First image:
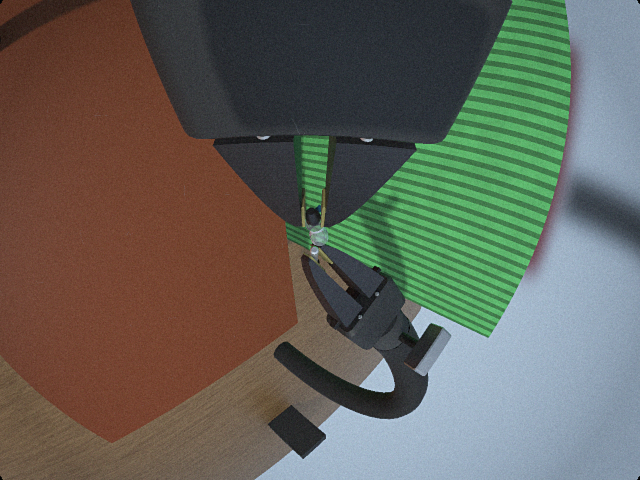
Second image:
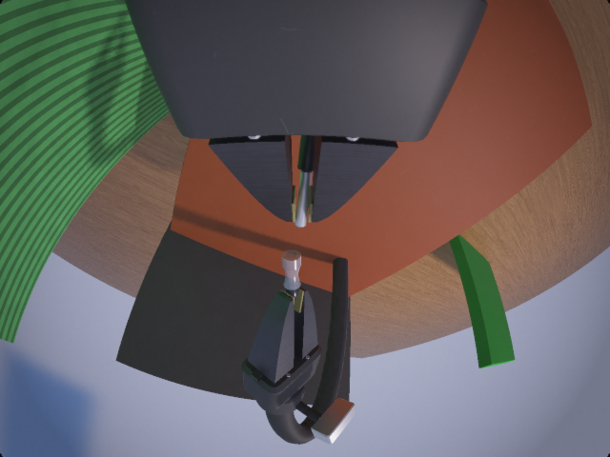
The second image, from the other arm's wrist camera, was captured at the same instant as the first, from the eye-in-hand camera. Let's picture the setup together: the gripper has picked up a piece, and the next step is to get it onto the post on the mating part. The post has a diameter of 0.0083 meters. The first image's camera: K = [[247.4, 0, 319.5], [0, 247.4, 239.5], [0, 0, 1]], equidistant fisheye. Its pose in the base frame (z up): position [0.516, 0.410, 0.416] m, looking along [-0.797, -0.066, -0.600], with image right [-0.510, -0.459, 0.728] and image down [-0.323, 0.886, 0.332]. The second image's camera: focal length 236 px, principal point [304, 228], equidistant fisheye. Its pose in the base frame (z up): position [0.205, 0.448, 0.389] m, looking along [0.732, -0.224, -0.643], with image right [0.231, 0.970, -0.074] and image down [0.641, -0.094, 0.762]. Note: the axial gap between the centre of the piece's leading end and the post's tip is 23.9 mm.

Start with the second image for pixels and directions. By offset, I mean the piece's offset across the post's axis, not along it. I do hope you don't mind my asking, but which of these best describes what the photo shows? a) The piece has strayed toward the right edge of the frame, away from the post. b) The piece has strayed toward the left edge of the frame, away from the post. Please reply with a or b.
b
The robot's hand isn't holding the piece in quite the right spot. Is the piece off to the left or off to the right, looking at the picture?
It's off to the left.
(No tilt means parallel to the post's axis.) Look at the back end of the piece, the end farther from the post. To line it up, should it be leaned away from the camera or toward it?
Toward it
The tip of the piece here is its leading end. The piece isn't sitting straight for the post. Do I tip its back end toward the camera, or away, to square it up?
Toward
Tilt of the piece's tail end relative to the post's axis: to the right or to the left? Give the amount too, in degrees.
Right, 6°
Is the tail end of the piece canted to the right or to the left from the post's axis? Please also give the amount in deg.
Right, 6°
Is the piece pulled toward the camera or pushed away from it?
pulled
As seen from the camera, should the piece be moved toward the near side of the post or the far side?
far
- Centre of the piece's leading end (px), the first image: [319, 237]
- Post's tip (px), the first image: [314, 249]
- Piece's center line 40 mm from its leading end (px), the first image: [313, 217]
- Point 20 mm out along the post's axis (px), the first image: [314, 241]
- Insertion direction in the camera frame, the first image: [-0.04, 0.37, 0.93]
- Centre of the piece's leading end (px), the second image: [291, 254]
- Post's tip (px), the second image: [300, 226]
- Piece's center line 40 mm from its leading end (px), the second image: [292, 291]
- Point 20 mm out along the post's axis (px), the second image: [297, 249]
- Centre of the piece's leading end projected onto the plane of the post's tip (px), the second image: [294, 226]
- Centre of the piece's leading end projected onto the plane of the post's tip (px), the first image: [318, 247]
